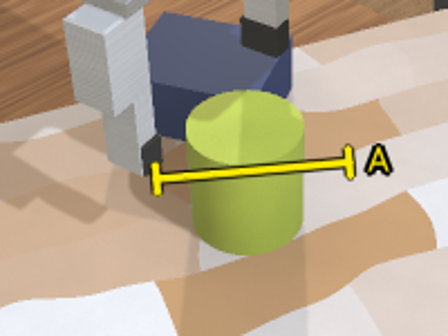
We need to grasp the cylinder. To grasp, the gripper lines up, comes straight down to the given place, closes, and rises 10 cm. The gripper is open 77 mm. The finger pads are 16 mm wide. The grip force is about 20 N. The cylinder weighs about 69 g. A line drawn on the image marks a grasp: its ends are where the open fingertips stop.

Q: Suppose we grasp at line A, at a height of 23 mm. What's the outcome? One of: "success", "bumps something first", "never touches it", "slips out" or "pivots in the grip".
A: success
